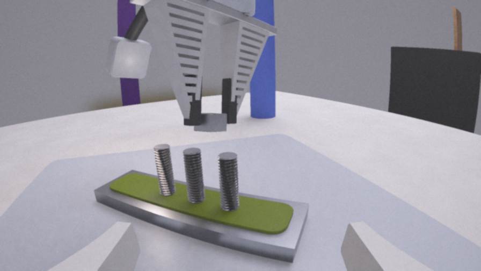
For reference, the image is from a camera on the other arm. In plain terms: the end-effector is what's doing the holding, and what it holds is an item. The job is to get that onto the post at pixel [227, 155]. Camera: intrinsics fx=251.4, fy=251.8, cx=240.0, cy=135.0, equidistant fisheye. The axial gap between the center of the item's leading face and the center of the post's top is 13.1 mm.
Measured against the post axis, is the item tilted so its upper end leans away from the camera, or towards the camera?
Away
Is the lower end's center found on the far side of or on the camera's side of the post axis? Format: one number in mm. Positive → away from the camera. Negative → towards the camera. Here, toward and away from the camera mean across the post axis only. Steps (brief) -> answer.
Lower end at x=210, y=130, post at x=227, y=155
Gap along the axis ≈ 13.1 mm
Pushed straight on, it lands at x=211, y=150
Its miss has a component of 5.3 px away from the camera
Scale that way ≈ 0.56 px/mm
Offset = 5.3 / 0.56 = 9.5 mm
Final answer: 9.5
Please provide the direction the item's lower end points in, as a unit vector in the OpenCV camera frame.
[-0.03, 0.99, 0.12]
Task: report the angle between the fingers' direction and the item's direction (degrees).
0°
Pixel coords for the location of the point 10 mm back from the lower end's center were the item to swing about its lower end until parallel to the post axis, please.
x=209, y=114
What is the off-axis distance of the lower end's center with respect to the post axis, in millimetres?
13.5 mm
